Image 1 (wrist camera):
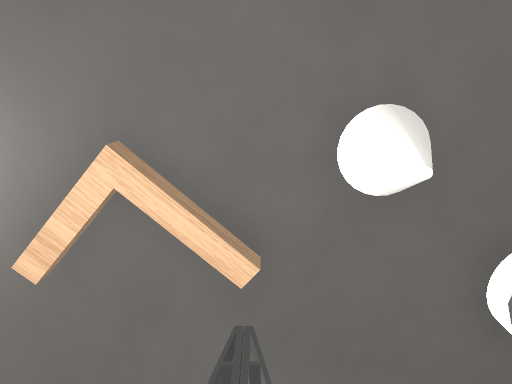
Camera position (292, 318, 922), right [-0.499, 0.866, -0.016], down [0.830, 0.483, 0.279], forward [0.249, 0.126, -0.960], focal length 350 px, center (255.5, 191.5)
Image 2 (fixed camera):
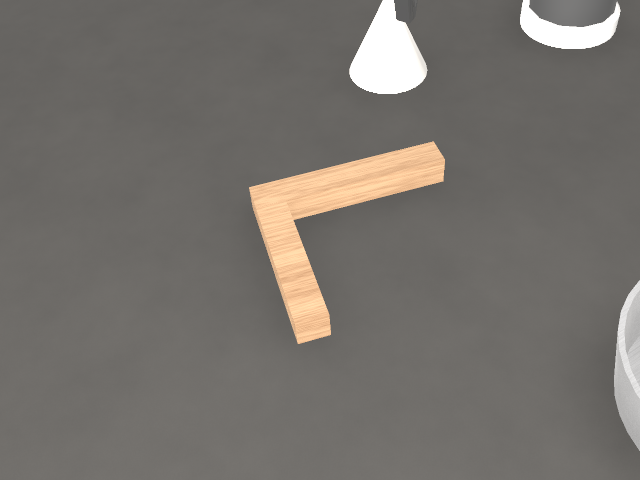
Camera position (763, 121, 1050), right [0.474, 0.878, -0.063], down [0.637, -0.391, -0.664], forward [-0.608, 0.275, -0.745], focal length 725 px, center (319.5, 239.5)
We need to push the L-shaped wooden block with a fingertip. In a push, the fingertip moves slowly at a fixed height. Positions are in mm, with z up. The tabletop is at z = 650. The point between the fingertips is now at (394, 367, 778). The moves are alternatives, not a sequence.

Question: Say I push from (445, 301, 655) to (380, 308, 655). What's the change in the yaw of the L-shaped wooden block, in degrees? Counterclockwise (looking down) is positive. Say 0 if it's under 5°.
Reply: 21

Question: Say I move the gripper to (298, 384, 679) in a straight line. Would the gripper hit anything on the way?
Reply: No.

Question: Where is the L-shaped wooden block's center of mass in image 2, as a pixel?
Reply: (325, 217)

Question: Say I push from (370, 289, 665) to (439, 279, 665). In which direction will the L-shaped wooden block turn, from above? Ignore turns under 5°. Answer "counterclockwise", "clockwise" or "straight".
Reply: straight

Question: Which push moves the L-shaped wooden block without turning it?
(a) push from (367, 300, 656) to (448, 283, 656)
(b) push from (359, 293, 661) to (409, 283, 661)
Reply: (b)

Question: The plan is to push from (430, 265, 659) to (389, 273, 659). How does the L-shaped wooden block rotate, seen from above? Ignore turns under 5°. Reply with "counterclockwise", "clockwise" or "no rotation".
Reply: clockwise

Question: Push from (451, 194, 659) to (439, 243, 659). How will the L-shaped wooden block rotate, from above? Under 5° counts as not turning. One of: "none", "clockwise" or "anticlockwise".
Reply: none

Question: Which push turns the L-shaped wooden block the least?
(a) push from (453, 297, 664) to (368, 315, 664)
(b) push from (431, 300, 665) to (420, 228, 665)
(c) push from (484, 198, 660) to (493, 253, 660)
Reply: (b)
